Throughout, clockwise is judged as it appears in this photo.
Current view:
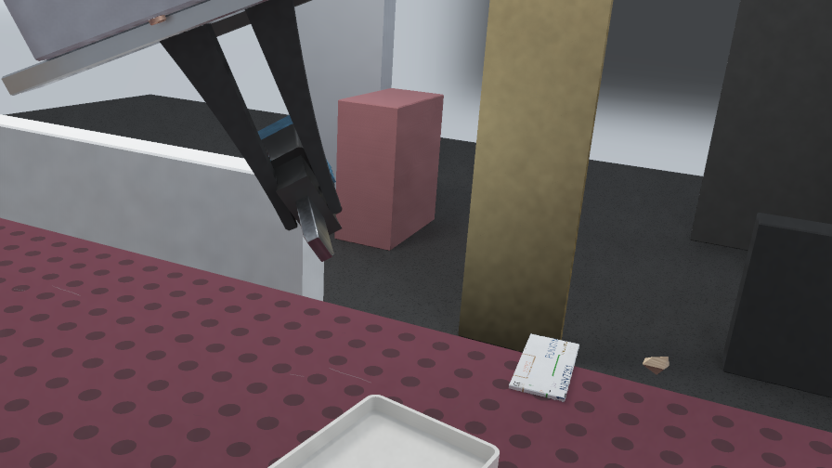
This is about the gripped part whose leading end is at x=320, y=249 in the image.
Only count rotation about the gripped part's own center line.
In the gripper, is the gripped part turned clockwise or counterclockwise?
counterclockwise
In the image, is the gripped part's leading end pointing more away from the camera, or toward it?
toward
